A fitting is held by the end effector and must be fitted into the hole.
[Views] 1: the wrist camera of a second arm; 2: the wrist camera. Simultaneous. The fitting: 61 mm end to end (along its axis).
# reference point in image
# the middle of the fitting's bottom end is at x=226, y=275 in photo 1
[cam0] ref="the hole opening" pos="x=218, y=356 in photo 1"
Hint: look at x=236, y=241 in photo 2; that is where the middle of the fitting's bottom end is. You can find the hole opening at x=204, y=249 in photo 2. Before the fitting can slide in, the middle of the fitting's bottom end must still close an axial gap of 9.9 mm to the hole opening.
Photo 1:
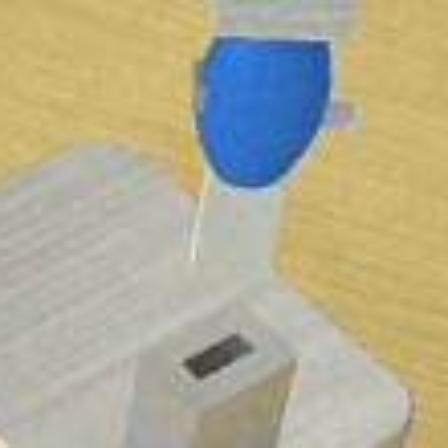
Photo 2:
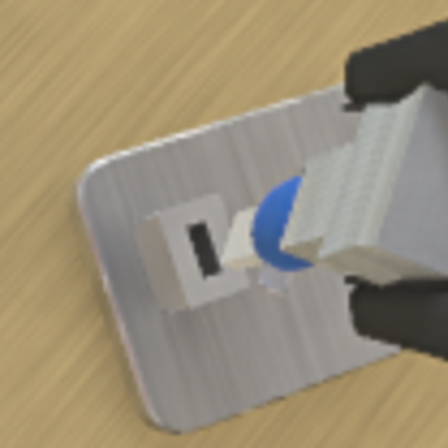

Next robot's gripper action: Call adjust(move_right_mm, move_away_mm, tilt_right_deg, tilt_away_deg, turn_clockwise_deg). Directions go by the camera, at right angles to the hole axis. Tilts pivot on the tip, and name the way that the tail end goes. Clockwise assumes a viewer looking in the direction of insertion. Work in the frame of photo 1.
adjust(0.7, -0.9, 0, 0, -39)
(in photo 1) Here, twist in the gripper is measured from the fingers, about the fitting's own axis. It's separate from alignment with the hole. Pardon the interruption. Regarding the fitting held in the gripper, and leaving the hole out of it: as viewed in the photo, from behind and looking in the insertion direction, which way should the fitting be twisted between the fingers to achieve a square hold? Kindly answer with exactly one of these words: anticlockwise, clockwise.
anticlockwise
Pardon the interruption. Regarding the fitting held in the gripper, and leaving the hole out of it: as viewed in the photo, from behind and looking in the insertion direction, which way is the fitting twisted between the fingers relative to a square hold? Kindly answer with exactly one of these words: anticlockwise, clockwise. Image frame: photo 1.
clockwise
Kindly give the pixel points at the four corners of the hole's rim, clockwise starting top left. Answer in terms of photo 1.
x=180, y=362, x=236, y=331, x=256, y=349, x=199, y=381
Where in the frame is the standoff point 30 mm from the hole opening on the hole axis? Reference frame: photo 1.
x=267, y=114
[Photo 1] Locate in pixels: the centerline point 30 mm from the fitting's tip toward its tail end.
x=278, y=8
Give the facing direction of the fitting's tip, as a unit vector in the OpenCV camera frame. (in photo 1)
[0.01, 0.62, 0.79]
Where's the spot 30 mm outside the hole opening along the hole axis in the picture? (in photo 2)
x=282, y=225
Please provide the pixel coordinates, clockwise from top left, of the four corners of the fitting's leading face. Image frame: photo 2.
x=236, y=212, x=254, y=220, x=237, y=270, x=219, y=263
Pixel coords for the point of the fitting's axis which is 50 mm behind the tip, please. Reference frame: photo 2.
x=400, y=194
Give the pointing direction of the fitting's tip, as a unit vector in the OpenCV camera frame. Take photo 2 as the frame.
[-0.38, 0.12, 0.92]
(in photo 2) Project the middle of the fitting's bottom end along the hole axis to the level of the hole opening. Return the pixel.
x=212, y=248
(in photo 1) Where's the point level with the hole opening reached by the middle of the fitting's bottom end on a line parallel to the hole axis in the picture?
x=212, y=347
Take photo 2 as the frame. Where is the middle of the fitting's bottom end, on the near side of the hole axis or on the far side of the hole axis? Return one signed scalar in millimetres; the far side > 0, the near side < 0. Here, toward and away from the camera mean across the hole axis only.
1
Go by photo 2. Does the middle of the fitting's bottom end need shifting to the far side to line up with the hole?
No
